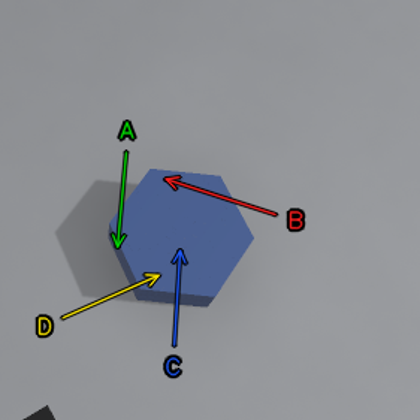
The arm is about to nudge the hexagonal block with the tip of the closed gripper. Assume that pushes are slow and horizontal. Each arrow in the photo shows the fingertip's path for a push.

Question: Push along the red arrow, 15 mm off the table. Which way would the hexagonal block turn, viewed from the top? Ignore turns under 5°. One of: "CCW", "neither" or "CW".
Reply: CCW

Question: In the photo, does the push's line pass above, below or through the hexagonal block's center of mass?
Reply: Above it

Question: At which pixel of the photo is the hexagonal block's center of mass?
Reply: (178, 237)

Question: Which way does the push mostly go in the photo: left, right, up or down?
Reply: left
